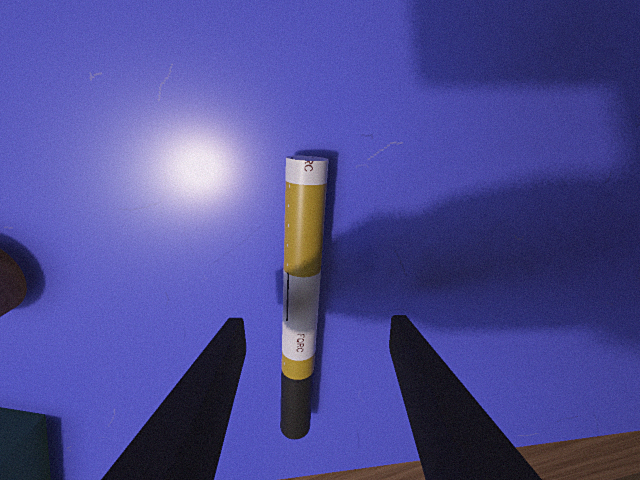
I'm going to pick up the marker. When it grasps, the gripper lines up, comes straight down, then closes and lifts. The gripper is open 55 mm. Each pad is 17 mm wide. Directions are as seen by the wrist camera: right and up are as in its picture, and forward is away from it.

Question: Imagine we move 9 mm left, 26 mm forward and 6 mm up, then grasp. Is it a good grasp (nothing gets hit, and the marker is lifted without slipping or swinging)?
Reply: Yes.
